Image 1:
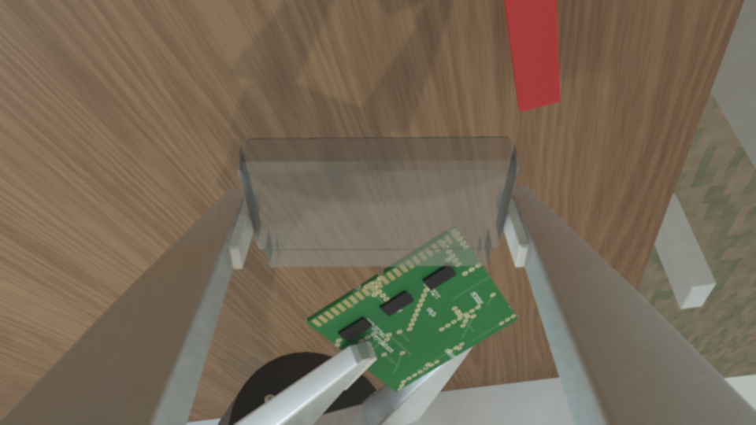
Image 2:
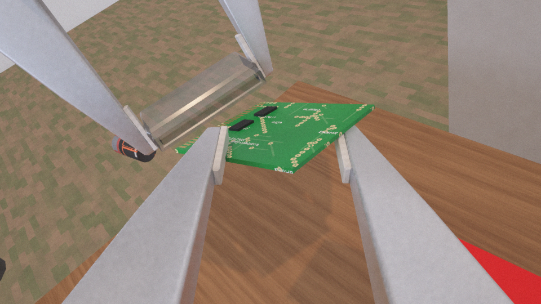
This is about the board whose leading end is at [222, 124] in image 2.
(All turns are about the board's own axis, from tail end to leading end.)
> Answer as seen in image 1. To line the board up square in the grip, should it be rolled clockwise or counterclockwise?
counterclockwise
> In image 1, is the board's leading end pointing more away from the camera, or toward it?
toward
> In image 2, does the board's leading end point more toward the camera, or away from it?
away
